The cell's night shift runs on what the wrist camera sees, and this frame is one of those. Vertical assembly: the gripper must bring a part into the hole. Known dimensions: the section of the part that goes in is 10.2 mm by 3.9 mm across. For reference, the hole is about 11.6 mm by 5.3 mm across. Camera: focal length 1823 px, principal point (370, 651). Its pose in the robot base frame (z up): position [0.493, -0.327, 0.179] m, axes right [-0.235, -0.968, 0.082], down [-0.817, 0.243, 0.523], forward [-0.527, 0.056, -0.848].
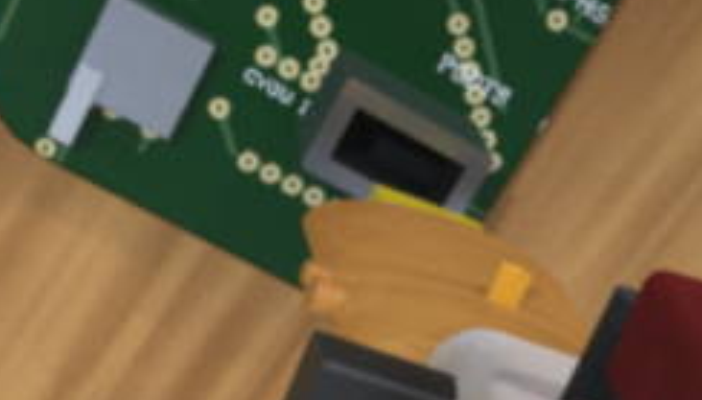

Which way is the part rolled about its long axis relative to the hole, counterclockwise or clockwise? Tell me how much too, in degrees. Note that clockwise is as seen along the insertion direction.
Counterclockwise, 7.1°
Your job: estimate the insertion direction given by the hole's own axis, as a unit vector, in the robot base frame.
[0.00, 0.00, -1.00]
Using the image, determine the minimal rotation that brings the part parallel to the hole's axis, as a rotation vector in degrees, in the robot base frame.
[-3, 3, 0]
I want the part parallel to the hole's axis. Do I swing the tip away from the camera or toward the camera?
Away
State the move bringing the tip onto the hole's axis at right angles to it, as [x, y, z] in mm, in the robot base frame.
[3.3, 0.3, 0.0]
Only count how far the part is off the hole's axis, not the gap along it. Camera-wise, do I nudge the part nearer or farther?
nearer
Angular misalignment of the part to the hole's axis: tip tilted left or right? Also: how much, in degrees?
Left, 2.8°
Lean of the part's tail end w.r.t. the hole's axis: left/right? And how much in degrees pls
Right, 2.8°
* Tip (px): (418, 221)
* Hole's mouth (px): (398, 162)
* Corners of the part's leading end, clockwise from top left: (376, 184), (475, 220), (458, 257), (360, 222)
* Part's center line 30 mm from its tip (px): (485, 364)
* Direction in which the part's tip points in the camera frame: [-0.15, -0.55, 0.82]
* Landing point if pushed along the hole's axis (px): (410, 196)
